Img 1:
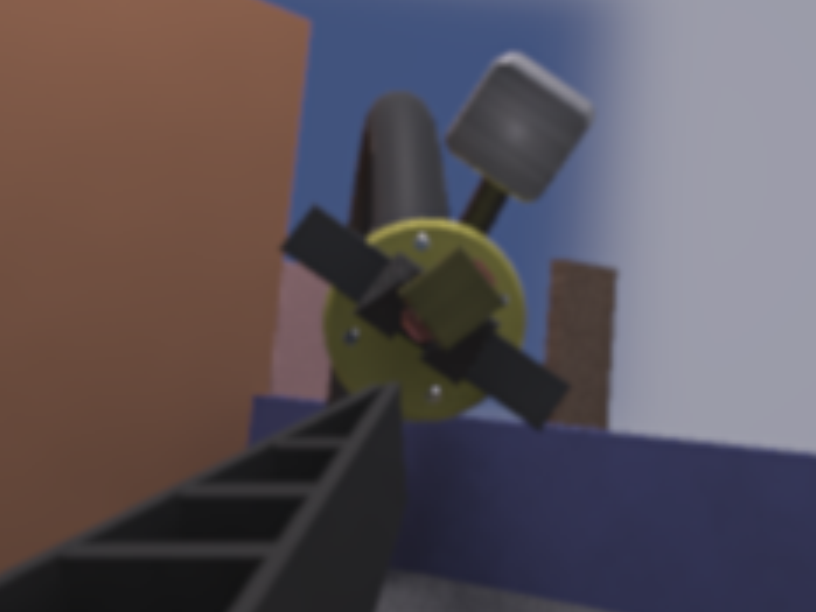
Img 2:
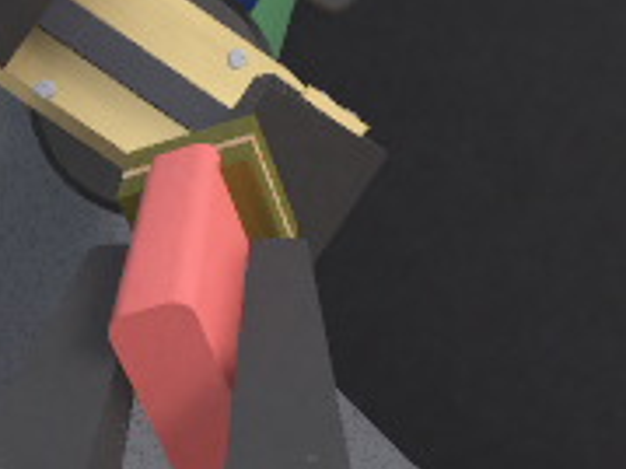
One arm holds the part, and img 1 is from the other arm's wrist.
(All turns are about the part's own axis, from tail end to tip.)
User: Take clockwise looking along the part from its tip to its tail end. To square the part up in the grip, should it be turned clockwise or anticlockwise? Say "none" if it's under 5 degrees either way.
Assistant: Anticlockwise
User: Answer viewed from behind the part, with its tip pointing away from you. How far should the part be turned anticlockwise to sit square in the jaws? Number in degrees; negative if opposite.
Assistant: -16.3
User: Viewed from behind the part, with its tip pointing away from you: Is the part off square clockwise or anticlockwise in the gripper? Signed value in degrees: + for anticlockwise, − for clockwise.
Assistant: 16.3
